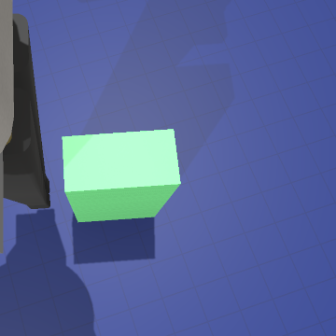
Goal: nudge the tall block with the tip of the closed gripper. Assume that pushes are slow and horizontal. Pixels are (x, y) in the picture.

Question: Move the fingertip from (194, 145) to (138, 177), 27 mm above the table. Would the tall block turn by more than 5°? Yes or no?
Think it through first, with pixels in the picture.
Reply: In the picture, it goes mostly left.
The center of mass is at (116, 184). Projected to the push's height, it's at (116, 189).
The push's line passes through the center of mass.
Pushing left, through the center of mass, slides it with almost no turn.
Answer: No
